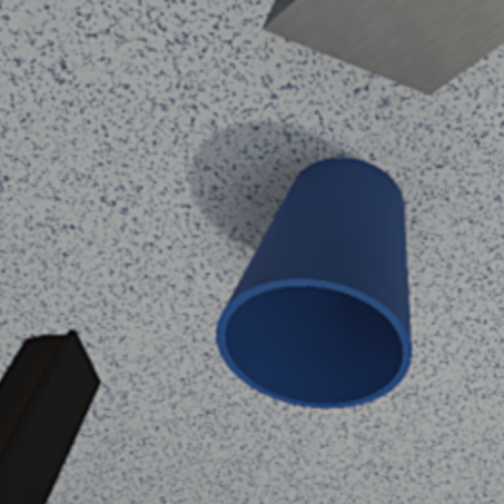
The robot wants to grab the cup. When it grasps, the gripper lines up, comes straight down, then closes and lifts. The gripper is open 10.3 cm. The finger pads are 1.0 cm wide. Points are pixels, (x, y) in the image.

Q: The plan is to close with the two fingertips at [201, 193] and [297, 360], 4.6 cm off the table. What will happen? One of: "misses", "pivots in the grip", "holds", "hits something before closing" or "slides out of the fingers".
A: slides out of the fingers
